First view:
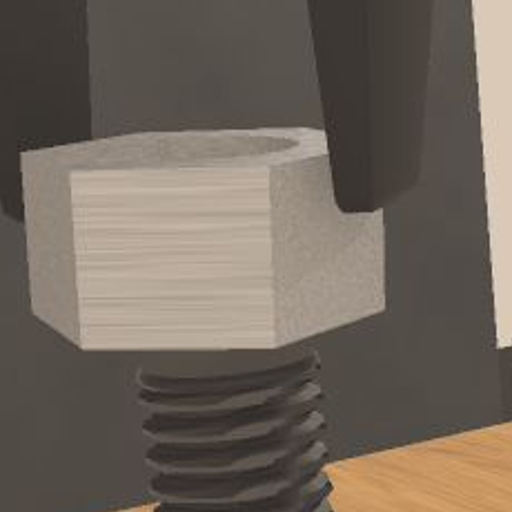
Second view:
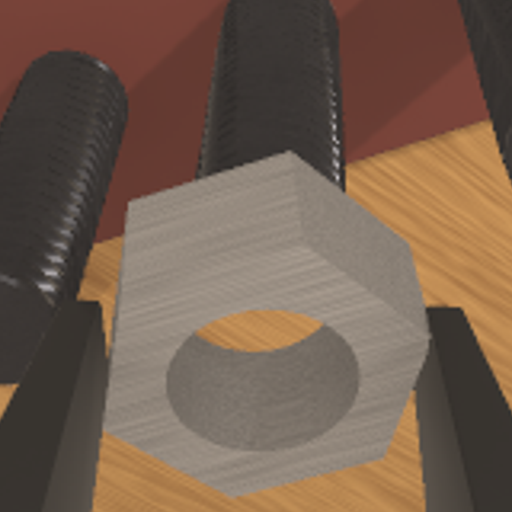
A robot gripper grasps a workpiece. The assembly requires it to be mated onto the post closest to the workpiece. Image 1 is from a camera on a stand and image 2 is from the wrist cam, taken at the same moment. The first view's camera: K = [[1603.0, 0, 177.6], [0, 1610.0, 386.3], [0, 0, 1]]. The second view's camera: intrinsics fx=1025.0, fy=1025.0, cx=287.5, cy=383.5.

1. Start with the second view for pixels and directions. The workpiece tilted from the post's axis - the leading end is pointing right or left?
left
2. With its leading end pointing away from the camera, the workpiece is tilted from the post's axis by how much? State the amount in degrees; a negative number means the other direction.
-1
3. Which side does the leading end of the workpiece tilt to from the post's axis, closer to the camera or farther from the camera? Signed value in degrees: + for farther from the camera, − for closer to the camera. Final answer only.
-1
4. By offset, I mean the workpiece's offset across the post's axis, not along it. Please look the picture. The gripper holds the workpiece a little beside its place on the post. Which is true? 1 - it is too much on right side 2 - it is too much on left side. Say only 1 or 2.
2
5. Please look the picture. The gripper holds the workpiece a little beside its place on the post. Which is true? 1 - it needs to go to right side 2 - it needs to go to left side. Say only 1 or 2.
1
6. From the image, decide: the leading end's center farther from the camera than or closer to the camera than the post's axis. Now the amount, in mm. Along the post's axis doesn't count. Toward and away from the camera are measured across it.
farther, 2.2 mm
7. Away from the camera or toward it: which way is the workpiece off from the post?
away
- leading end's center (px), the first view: (204, 313)
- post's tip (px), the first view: (226, 359)
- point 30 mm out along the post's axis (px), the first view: (201, 117)
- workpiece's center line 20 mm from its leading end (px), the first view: (197, 150)
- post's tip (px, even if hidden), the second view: (266, 248)
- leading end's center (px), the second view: (256, 286)
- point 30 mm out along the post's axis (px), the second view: (258, 386)
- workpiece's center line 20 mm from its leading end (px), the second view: (263, 383)
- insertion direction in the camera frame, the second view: [0.02, -0.66, 0.75]
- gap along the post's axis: 6.3 mm
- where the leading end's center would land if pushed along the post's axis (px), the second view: (258, 260)
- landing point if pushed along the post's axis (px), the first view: (210, 362)
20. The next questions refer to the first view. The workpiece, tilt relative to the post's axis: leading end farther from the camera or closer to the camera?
farther
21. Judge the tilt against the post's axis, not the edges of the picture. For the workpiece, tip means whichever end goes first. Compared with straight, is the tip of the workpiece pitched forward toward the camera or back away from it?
The tip is pitched back away from the camera.
